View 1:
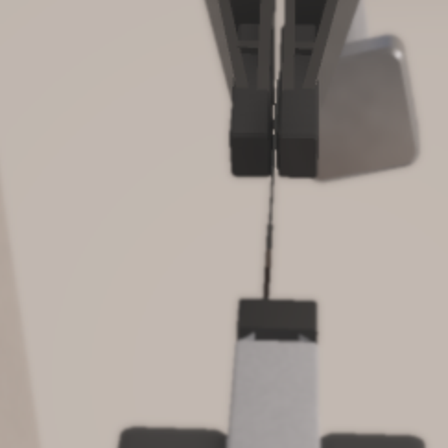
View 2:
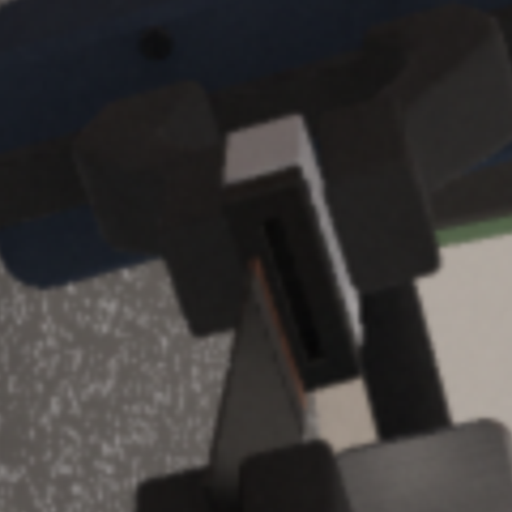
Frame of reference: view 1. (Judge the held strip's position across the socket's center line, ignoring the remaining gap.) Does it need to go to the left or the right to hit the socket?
right

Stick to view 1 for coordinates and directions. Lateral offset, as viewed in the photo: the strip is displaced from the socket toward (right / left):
Left

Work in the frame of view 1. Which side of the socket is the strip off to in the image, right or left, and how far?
Left, 1.6 mm

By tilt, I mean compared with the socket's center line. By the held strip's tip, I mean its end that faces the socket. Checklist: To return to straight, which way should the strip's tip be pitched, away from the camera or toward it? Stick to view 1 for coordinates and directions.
The tip should be pitched 7° away from the camera.

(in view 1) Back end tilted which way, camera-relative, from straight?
Away from the camera.
